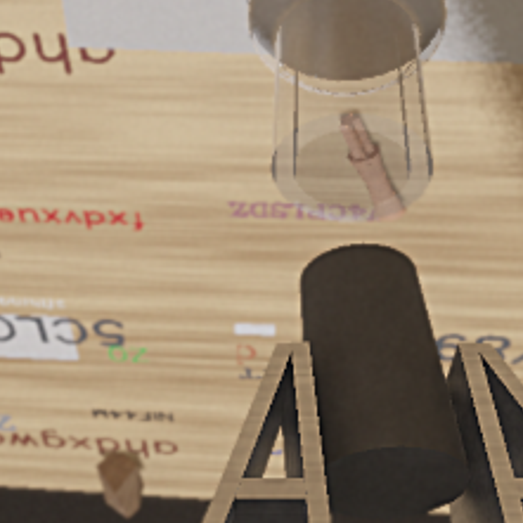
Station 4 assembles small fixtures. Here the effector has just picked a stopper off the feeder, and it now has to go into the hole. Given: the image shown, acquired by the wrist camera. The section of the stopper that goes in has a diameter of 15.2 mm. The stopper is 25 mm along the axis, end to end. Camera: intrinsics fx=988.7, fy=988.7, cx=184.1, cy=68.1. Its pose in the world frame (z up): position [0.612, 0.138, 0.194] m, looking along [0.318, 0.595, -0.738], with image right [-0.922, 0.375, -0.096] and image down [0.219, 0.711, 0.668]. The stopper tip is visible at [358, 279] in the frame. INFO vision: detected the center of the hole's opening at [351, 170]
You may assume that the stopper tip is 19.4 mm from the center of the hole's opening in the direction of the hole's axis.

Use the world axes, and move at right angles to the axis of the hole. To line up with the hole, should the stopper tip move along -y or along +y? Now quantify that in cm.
+y, 0.19 cm
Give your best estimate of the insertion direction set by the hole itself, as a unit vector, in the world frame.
[0.00, 0.00, -1.00]
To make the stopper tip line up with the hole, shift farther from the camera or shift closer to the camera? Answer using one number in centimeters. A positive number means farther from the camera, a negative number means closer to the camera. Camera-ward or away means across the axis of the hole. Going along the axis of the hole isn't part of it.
0.20
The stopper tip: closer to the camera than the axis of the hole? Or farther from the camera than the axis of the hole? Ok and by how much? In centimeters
closer, 0.20 cm
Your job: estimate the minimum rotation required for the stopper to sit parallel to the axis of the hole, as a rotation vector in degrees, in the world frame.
[2, 5, 0]
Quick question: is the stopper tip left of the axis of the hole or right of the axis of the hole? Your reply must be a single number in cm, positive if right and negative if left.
0.03
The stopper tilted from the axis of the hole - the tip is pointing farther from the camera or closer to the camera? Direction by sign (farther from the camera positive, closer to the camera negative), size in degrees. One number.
-0.9
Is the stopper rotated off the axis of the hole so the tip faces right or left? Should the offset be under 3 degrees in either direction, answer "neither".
left
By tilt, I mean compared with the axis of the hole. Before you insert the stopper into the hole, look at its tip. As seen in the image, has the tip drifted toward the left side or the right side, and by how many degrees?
The left side, 5.4 degrees
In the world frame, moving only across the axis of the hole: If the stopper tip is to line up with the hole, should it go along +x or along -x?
+x
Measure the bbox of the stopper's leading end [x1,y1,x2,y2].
[299, 243, 417, 312]
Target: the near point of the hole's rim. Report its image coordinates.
[349, 129]
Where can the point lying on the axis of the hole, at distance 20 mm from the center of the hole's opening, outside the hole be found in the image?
[356, 293]
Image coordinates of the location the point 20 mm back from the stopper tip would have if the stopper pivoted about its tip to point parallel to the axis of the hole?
[364, 437]
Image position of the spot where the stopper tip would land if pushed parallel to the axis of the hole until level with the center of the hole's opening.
[353, 160]
